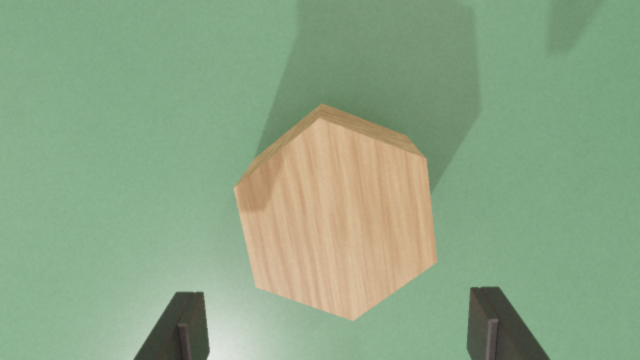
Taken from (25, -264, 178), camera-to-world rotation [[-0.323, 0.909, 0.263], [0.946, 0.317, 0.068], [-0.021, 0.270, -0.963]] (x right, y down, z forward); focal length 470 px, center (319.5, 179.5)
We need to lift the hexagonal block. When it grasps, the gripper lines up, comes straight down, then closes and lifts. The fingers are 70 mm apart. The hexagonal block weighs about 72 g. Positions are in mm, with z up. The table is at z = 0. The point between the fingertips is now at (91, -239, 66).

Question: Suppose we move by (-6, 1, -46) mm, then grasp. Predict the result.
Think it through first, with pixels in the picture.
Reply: Open fingertips: (246, 238) and (440, 234)
Their height above the table: 20 mm
Way in: clear.
The fingers overlap it by 19 mm from their tips.
Width at the pads: 60 mm
Once gripped, the pads press on it head-on.
Weight: about 72 g
Center of mass: (336, 205), 12 mm horizontally from the middle of where it's gripped
The pads can hold that.
Answer: It's held firmly, and lifts cleanly.

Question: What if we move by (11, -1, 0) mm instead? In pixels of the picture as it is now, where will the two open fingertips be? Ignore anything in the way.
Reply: (192, 354) and (446, 351)

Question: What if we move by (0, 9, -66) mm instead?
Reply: (270, 238) and (443, 234)
